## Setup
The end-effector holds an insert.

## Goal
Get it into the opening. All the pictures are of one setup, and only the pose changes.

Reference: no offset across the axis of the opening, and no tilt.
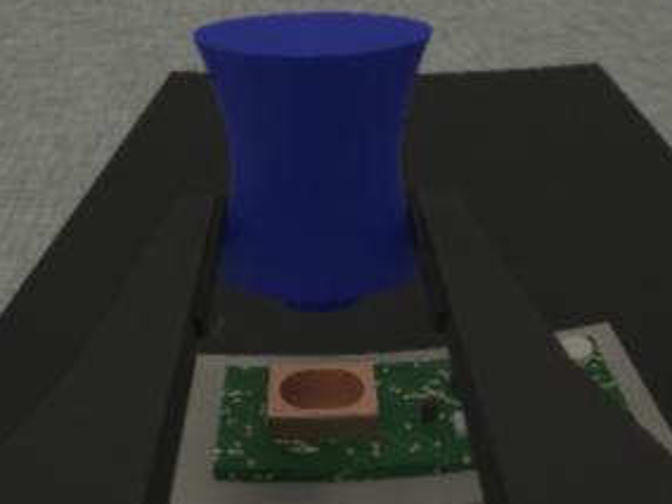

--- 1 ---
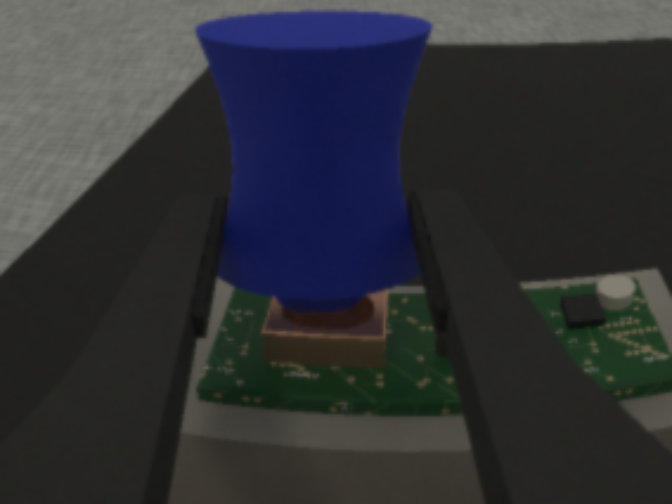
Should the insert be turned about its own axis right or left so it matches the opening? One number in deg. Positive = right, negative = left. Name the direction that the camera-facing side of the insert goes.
-7
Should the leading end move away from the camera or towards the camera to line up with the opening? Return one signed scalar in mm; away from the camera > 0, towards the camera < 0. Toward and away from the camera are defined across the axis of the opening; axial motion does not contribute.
-1
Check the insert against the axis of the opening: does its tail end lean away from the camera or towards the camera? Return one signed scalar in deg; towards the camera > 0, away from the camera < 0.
-1
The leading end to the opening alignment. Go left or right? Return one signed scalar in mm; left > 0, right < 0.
-1
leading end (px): (318, 294)
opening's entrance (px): (327, 307)

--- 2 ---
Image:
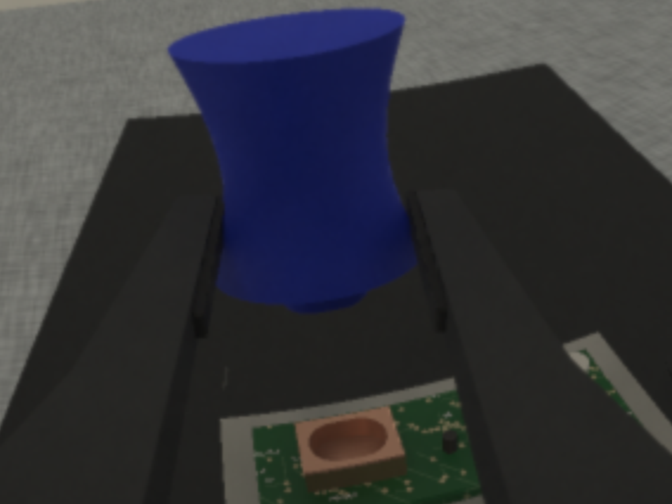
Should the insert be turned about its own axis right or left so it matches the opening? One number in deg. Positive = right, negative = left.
0
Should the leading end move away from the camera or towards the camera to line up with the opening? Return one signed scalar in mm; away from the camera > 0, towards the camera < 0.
0
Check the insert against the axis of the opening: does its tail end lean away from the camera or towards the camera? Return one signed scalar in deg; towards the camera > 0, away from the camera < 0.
0
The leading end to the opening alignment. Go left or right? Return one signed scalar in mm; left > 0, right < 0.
0
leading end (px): (324, 292)
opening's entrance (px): (348, 439)
